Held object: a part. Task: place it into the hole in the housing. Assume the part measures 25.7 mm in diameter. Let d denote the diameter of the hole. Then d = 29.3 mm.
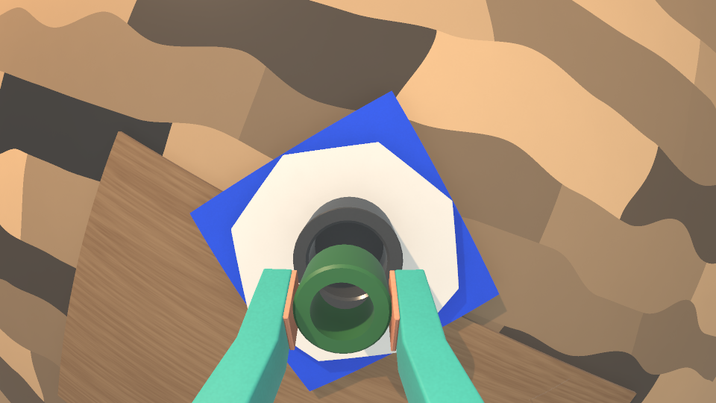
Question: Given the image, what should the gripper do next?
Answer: It's lined up and straight, so push it straight in.
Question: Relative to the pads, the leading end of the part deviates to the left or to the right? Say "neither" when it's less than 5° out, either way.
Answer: neither
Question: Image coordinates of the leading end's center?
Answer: (344, 284)
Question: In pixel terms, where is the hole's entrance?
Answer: (347, 262)
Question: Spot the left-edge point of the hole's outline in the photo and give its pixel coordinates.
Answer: (308, 258)
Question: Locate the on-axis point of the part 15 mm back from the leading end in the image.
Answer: (342, 303)
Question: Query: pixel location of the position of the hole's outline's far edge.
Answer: (344, 298)
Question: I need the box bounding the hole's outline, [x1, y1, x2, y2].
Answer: [308, 223, 387, 298]
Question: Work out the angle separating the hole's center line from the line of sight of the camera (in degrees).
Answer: 17
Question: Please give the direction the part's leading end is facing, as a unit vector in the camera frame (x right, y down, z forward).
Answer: [0.00, -0.13, 0.99]
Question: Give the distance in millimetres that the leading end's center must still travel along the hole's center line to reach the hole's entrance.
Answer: 23 mm
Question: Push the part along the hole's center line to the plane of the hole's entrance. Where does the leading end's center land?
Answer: (346, 262)
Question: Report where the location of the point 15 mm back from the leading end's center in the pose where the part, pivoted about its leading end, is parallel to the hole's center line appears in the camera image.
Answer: (342, 303)
